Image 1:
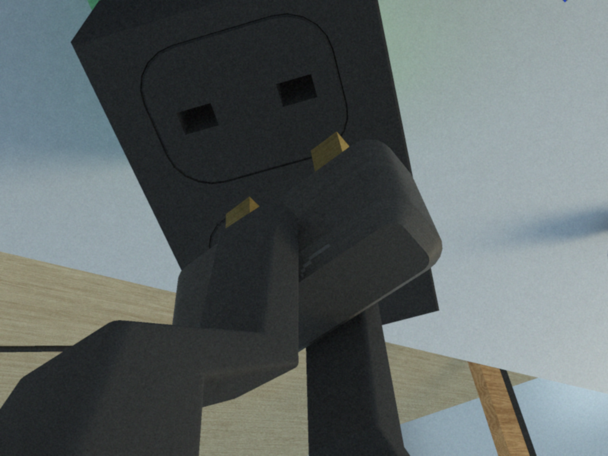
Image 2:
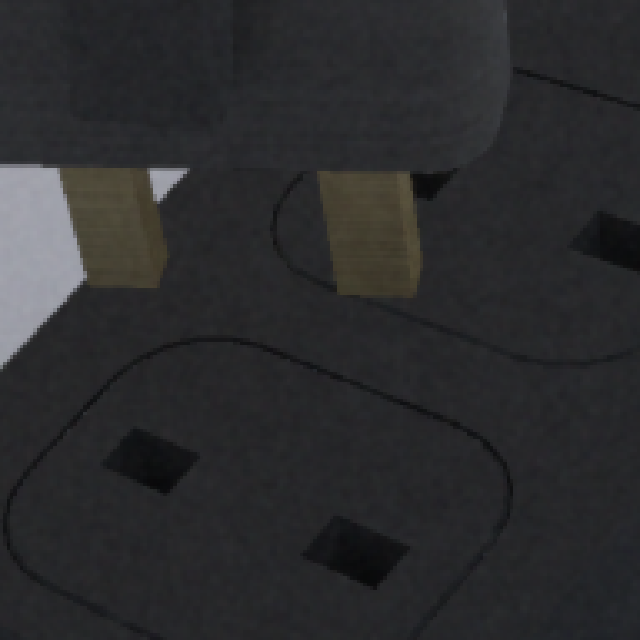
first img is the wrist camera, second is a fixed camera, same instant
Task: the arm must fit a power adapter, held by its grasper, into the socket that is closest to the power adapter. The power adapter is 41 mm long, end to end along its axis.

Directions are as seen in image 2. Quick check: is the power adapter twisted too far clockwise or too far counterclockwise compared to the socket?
counterclockwise
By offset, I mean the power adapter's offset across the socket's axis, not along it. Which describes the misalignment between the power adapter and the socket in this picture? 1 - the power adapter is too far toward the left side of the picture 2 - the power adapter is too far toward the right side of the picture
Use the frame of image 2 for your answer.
2
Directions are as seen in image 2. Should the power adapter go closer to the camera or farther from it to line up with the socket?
Closer
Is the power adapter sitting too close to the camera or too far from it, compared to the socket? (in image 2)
Too far
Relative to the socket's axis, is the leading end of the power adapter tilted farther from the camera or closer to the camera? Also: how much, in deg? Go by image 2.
0 degrees
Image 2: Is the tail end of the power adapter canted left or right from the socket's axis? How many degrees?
0 degrees
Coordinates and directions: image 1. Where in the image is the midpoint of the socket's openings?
[247, 105]
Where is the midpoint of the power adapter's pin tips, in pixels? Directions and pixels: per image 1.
[285, 179]
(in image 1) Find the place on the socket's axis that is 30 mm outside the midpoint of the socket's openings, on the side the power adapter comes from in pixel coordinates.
[248, 173]
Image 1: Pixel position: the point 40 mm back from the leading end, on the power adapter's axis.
[301, 312]
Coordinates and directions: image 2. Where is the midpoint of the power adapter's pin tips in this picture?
[252, 278]
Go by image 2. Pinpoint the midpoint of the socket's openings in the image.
[249, 504]
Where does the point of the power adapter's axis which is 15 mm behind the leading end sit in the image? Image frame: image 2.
[226, 150]
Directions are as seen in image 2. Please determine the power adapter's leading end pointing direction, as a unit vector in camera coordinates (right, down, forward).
[0.30, 0.64, 0.71]
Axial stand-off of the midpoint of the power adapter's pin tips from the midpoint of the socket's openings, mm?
17 mm
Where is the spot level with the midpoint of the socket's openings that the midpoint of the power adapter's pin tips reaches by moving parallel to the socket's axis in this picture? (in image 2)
[278, 408]
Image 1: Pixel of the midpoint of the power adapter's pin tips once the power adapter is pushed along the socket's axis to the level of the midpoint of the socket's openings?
[281, 142]
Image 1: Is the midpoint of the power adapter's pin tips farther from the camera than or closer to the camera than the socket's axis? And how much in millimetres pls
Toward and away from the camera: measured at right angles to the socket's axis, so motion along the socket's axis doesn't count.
farther, 9 mm
